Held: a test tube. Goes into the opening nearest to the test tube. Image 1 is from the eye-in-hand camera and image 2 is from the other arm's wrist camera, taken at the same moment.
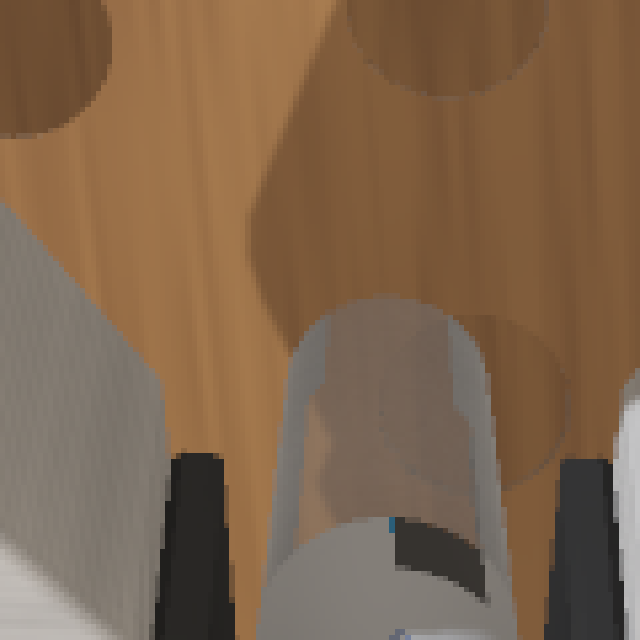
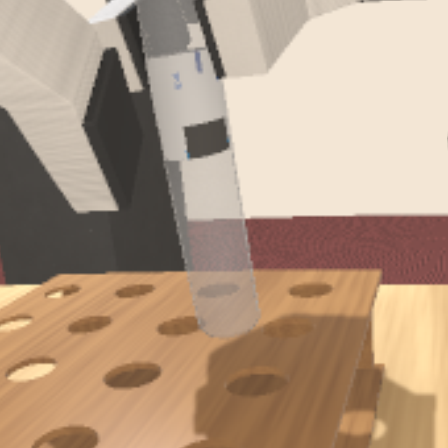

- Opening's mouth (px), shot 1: (474, 405)
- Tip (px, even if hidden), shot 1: (387, 383)
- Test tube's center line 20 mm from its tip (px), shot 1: (387, 500)
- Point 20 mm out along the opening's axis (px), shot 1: (485, 469)
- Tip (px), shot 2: (229, 323)
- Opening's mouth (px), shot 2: (256, 380)
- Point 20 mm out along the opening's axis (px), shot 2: (246, 289)
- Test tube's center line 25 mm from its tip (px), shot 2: (208, 211)
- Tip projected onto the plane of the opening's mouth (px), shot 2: (235, 370)
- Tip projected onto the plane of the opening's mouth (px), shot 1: (387, 353)

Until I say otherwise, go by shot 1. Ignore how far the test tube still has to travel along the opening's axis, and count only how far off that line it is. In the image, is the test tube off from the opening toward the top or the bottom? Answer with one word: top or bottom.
top

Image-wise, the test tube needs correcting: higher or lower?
Lower

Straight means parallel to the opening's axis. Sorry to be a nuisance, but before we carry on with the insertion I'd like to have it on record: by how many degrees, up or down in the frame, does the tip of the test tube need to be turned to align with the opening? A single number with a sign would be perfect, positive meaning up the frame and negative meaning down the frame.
-9°

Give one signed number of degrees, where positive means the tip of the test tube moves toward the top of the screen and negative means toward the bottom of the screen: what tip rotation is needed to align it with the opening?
-9

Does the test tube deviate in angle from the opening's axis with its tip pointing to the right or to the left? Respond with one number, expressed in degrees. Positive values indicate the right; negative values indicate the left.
0

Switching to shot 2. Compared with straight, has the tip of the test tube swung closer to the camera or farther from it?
farther

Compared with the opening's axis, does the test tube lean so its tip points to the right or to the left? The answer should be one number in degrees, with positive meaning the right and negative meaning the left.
3
